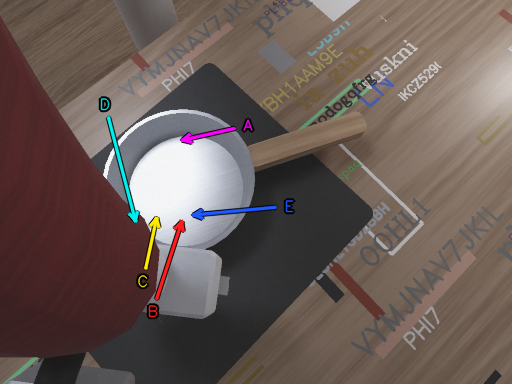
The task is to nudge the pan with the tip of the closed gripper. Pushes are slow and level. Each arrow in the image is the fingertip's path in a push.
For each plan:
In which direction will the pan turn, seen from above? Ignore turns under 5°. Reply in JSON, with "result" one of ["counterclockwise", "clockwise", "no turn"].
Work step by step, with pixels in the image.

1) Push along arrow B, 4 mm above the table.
Center of mass: (193, 183)
Path: (156, 298) to (181, 221)
Looking along the push, its line passes 2 mm left of the center of mass.
That leaves almost no lever to turn it.
Answer: {"result": "no turn"}
